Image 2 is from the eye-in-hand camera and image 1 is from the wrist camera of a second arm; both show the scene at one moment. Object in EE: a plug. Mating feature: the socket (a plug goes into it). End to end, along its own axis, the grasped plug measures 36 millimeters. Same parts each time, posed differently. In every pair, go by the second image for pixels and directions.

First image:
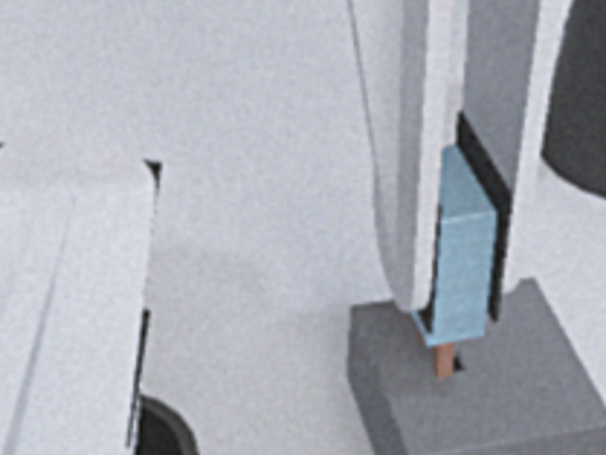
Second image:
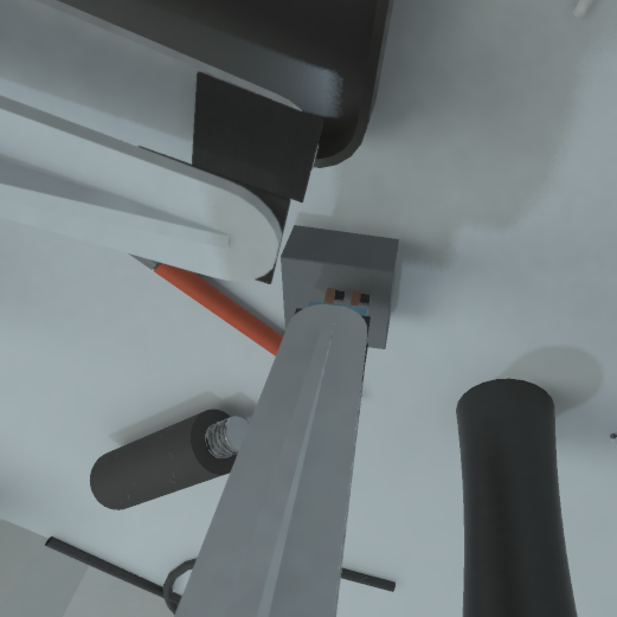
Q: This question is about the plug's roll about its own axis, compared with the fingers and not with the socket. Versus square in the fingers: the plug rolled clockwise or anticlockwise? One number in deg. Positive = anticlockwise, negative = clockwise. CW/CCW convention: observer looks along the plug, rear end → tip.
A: 1

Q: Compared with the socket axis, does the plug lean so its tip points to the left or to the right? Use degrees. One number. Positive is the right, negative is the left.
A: -1

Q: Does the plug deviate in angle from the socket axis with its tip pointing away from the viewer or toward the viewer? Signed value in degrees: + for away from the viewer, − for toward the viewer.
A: 2

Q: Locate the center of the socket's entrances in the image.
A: (350, 297)

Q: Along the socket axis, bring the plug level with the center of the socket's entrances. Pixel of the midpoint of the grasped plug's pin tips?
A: (344, 291)

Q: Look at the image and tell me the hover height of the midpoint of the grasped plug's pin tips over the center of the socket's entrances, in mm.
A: 0.3

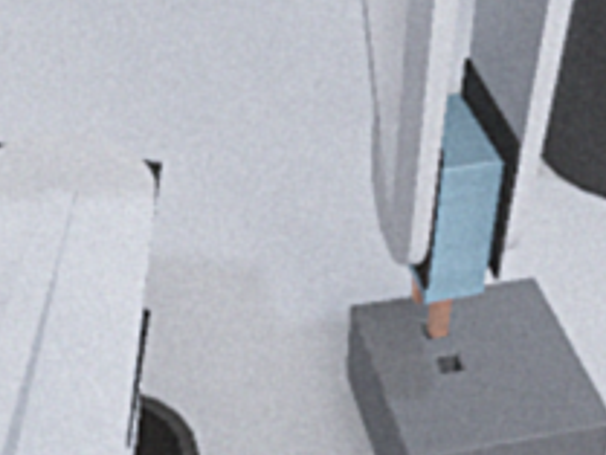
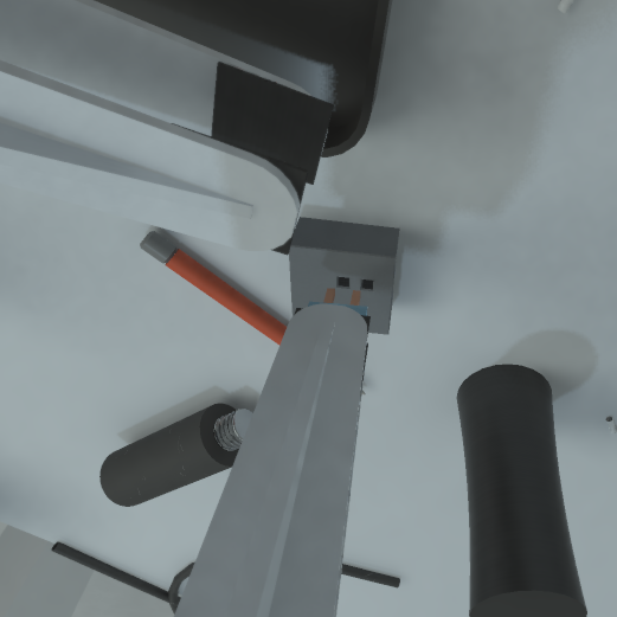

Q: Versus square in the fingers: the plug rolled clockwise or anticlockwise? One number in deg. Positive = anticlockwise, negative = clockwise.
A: 2

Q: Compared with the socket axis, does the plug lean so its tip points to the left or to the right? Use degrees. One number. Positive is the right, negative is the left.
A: 0

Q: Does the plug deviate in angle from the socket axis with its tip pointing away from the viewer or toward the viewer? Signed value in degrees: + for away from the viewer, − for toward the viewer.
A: 0

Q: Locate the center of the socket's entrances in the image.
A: (355, 284)

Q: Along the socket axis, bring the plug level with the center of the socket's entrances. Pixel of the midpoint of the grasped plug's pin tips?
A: (348, 273)

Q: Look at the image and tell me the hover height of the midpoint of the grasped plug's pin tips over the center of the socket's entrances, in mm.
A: 10.3

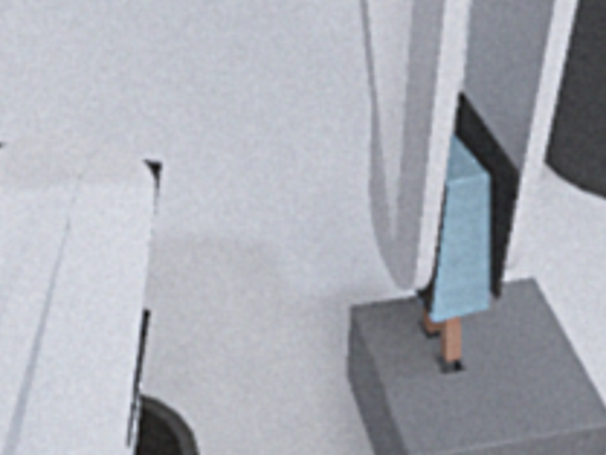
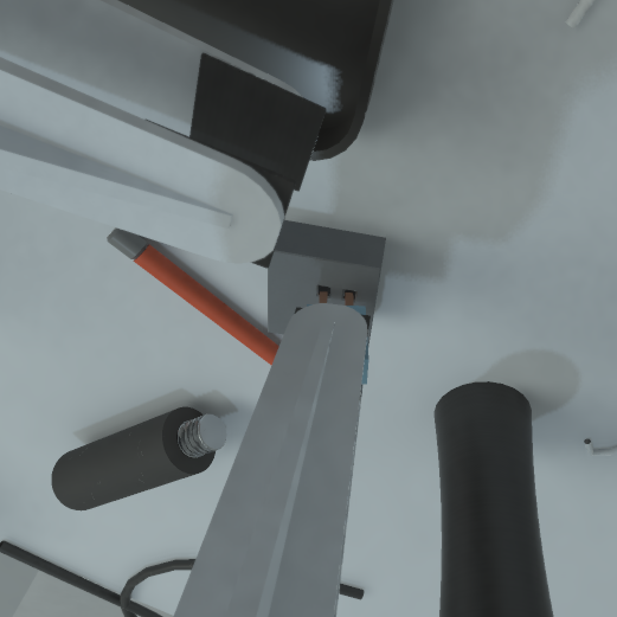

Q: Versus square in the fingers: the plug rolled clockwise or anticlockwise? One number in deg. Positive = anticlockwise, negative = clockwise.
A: 0

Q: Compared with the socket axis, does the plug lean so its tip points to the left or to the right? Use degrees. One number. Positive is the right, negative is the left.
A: -8

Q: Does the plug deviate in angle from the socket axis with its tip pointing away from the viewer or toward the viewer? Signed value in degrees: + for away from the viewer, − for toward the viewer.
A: 5

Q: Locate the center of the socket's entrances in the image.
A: (336, 293)

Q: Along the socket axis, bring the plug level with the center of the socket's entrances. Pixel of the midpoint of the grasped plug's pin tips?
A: (336, 293)

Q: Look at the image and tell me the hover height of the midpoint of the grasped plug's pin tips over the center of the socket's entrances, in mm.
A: 1.0
